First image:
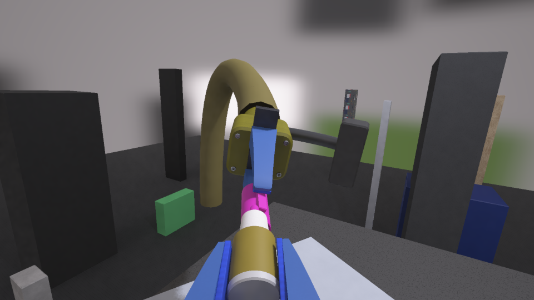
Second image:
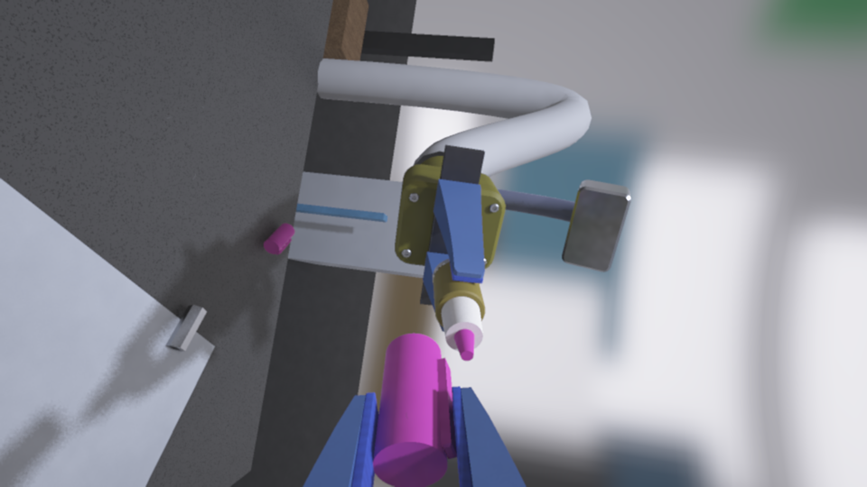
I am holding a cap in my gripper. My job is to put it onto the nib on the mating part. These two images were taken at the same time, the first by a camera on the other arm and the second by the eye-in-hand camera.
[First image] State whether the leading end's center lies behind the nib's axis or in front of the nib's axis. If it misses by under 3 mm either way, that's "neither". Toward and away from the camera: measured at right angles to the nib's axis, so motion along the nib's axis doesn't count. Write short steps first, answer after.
The first image: leading end at (255, 230), nib at (254, 208)
The second image: leading end at (413, 354), nib at (467, 356)
Let g be the gap along the axis, d the offset away from the first image's camera, and s the offset to the right in the first image
s ≈ 0.9 mm
In the first image it looks -13.1 mm out along the axis: 0.62 g - 0.79 d = -13.1
In the second image it looks -17.0 mm across the axis (right is positive): -0.97 d + 0.23 s = -17.0
Solving: g = 1.5 mm, d = 17.7 mm
So: Behind

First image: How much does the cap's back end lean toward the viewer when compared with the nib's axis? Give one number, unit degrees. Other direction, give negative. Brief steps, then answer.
Leading end at (255, 230)
30 mm back along its center line: (254, 200)
If it were straight, that would be at (255, 199)
The difference has a component of 0.2 px away from the viewer
At about 1.18 px/mm, that's 0.2 / 1.18 = 0.2 mm
Its back end leans asin(0.2 / 30) = 0° that way
So: 0

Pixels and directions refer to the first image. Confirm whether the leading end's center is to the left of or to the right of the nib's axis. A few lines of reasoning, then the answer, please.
Leading end at (255, 230), nib at (254, 208)
Gap along the axis ≈ 1.3 mm
Pushed straight on, it lands at (255, 232)
Its miss has a component of 1.6 px to the right
Scale that way ≈ 1.77 px/mm
Offset = 1.6 / 1.77 = 0.9 mm
So: Right
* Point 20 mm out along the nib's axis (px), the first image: (254, 187)
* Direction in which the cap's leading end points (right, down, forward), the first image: [0.07, 0.42, -0.91]
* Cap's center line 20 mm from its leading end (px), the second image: (412, 405)
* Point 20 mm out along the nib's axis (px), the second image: (474, 404)
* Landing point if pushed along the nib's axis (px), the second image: (413, 351)
